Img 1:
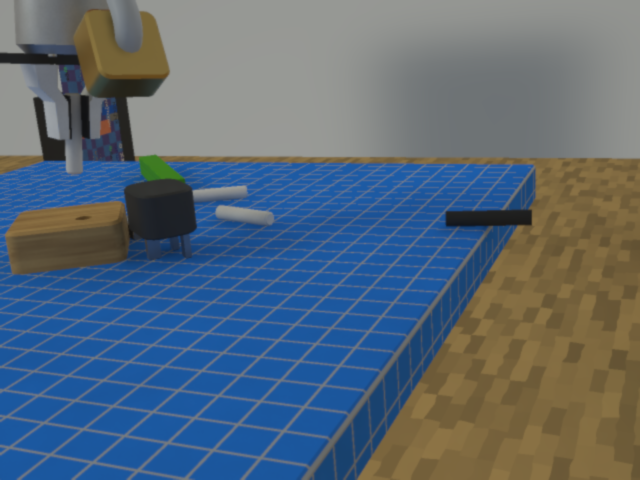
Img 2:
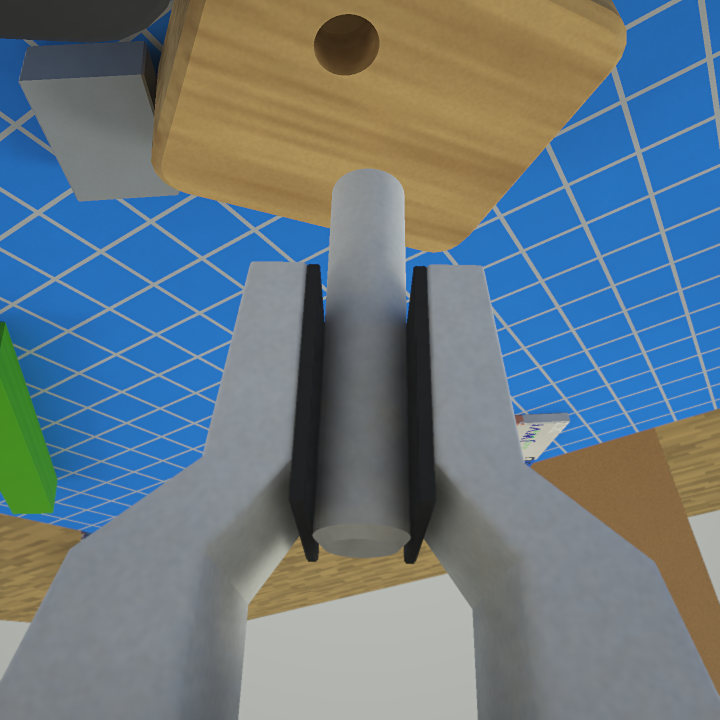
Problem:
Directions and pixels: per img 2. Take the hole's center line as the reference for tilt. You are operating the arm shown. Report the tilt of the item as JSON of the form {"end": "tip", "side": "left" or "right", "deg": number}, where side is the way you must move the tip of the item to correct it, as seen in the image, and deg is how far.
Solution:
{"end": "tip", "side": "left", "deg": 7}
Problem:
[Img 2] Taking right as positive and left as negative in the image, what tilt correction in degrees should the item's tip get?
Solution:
-7°
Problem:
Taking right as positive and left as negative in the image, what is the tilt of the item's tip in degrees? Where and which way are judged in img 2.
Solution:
7°
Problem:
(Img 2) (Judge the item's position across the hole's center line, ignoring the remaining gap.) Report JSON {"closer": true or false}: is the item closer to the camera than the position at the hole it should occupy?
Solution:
{"closer": false}
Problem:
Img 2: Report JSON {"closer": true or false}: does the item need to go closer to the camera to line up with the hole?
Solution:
{"closer": true}
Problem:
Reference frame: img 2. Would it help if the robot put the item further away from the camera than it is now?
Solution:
No
